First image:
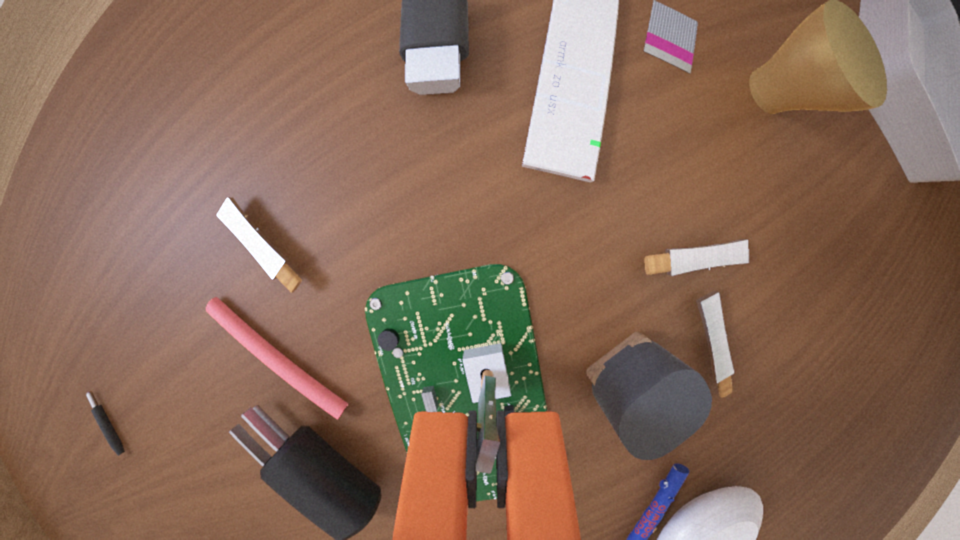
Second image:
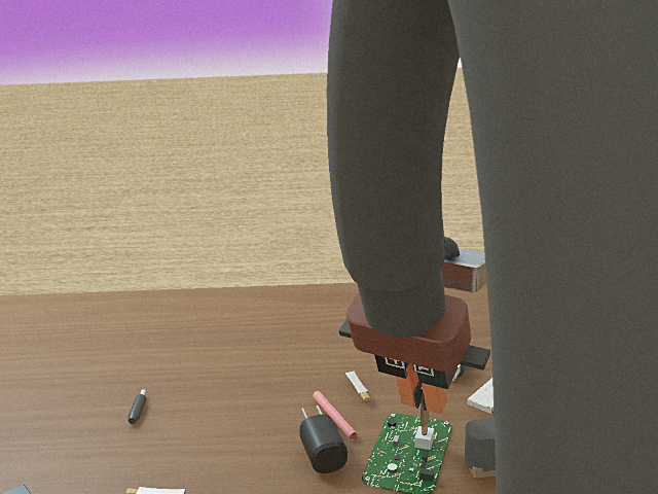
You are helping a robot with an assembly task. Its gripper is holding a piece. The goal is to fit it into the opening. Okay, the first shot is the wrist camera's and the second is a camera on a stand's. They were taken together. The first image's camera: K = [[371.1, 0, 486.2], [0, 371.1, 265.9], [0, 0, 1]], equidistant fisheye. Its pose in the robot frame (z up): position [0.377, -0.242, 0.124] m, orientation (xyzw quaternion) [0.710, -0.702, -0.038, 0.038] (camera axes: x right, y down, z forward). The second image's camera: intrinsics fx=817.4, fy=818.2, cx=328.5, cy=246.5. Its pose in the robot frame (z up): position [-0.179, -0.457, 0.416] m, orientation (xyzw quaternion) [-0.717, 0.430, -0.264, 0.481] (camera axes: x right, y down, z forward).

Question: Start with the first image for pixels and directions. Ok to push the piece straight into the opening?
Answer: No. Roll the piece 24° counterclockwise, as seen from its back end. Then guide it straight in.

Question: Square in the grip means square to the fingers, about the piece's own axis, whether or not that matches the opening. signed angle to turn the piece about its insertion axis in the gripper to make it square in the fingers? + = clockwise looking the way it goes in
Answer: -13°

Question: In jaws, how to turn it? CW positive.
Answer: -13°
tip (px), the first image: (487, 378)
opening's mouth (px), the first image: (487, 378)
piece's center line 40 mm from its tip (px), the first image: (487, 446)
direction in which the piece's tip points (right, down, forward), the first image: [0.00, -0.11, 0.99]
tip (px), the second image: (424, 432)
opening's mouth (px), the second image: (424, 433)
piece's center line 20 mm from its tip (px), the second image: (424, 412)
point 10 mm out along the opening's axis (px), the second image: (424, 422)
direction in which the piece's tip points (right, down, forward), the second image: [0.04, 0.92, 0.40]
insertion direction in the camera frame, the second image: [0.04, 0.92, 0.40]
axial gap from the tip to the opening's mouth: 0.2 mm
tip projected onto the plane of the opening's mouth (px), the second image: (424, 432)
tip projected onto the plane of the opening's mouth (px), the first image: (487, 378)
